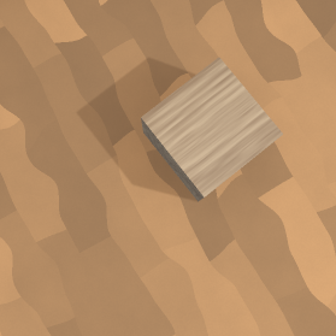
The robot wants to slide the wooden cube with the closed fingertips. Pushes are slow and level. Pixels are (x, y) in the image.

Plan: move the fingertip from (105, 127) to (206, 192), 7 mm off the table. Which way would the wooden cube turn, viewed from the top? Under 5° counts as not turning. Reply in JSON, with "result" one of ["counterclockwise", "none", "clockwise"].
{"result": "counterclockwise"}
